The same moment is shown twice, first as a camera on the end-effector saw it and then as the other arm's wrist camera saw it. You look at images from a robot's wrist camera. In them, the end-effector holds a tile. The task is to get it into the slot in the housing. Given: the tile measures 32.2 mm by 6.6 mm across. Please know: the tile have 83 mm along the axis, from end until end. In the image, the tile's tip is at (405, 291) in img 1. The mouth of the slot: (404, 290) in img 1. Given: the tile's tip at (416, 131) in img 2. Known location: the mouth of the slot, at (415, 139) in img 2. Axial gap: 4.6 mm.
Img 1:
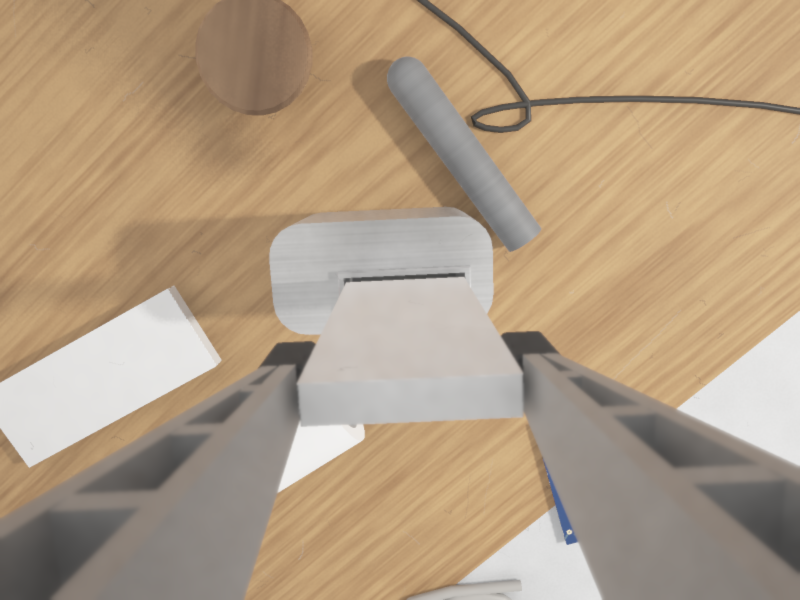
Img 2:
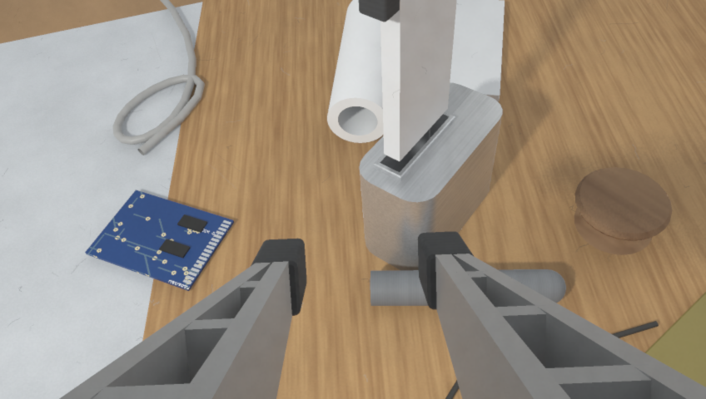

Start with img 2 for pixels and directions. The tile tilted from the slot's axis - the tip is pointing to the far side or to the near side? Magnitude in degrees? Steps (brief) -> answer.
Tip at (416, 131)
50 mm back along its center line: (420, 11)
If it were straight, that would be at (420, 11)
The difference has a component of 0.3 px to the near side
At about 1.93 px/mm, that's 0.3 / 1.93 = 0.2 mm
Its back end leans asin(0.2 / 50) = 0° that way
So: 0°
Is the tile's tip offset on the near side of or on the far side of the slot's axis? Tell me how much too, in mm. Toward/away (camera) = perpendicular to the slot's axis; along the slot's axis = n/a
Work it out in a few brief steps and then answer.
Tip at (416, 131), slot at (415, 139)
Gap along the axis ≈ 4.6 mm
Pushed straight in, it lands at (416, 139)
Its miss has a component of 0.8 px to the near side
Scale that way ≈ 1.93 px/mm
Offset = 0.8 / 1.93 = 0.4 mm
So: near side, 0.4 mm
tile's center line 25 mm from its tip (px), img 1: (406, 311)
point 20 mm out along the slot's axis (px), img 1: (405, 305)
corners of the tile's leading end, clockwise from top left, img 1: (346, 282), (464, 276), (464, 300), (347, 306)
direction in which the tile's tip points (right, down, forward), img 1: [0.00, -0.20, 0.98]
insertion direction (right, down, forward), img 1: [0.00, -0.21, 0.98]
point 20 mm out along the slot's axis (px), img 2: (416, 97)
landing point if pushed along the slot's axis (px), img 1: (405, 288)
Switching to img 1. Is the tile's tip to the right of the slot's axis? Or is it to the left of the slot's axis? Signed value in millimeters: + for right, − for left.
0.1
